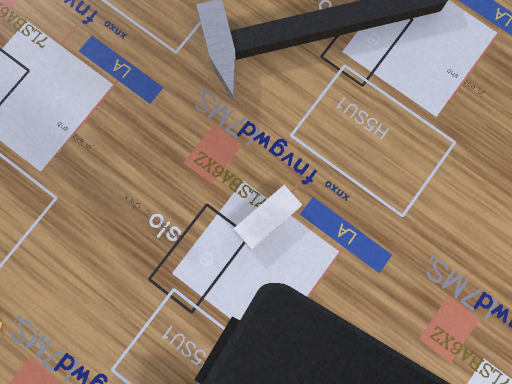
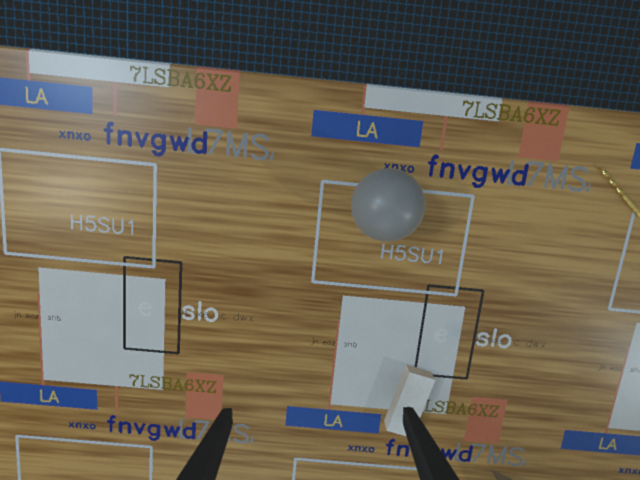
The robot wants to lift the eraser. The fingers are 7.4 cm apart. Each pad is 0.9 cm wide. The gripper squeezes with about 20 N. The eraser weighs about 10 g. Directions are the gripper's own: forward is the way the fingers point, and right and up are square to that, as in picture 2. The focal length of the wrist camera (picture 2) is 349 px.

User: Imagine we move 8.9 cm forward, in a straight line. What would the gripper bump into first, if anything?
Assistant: Nothing
